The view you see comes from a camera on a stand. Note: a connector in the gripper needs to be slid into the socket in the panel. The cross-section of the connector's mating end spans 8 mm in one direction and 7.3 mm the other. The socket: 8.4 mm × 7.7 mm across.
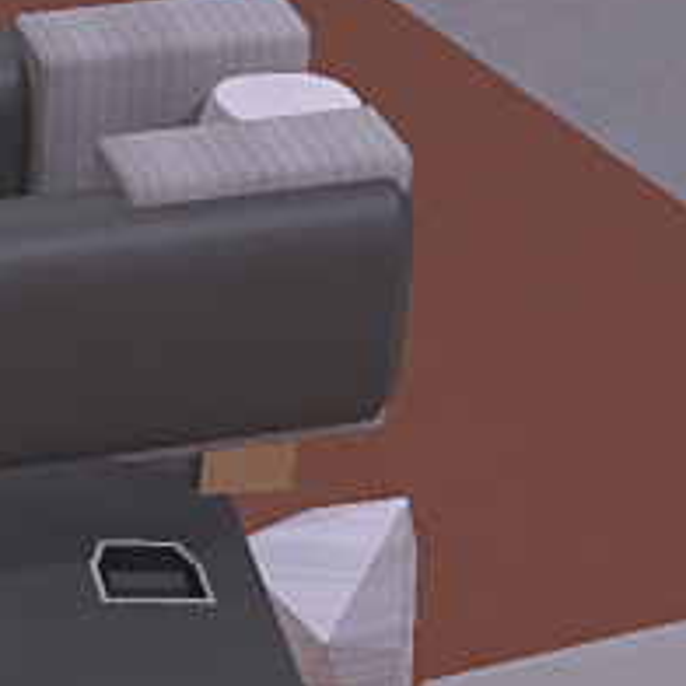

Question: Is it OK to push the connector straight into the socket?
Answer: Not yet. Turn the connector 8° clockwise, as seen from its rear end. Shift the connector 4.9 mm left and 8.9 mm to the near side. Then push it straight in.
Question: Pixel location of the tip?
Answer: (227, 471)
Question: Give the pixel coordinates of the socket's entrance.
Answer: (148, 572)
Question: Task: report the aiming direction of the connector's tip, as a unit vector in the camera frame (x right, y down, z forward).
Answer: [-0.05, 0.86, 0.51]
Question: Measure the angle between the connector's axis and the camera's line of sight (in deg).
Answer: 59°
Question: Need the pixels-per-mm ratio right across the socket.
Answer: 12.3
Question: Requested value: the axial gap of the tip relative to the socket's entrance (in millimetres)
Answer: 5.4 mm
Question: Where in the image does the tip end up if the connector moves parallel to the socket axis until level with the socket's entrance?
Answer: (217, 524)
